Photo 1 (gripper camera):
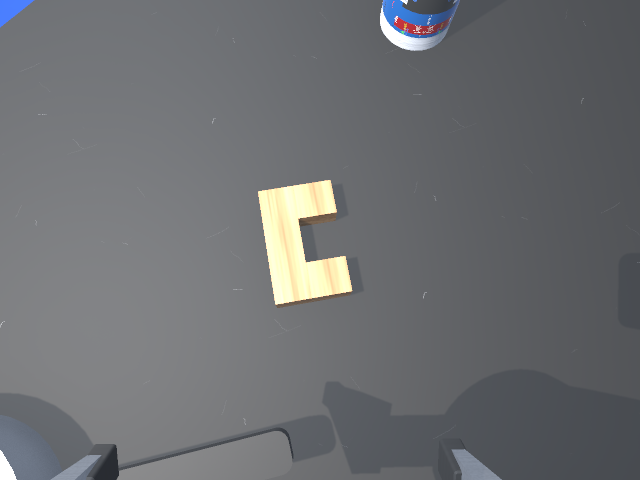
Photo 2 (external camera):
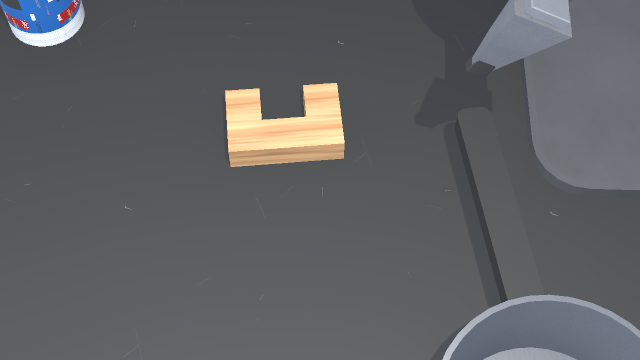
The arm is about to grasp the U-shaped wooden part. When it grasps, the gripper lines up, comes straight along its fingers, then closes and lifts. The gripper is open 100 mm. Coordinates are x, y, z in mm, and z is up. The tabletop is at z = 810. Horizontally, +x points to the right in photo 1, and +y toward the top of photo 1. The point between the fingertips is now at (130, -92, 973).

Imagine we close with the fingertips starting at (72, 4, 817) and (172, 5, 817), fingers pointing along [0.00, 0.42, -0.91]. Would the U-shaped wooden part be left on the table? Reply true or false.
false
